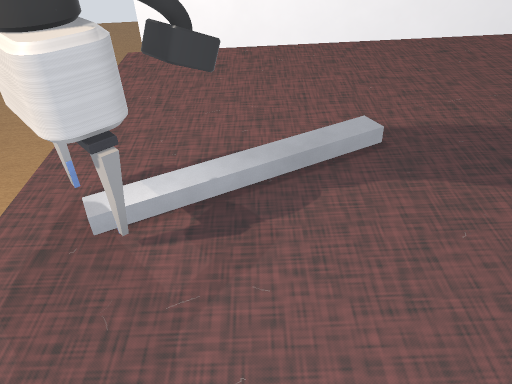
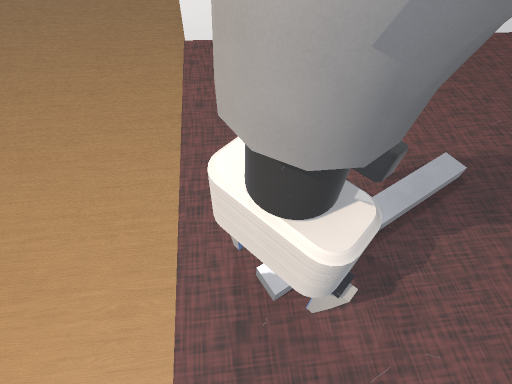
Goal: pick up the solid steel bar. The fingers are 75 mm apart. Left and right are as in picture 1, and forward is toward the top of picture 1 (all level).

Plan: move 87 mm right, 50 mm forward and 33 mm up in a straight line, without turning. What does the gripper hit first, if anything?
Nothing
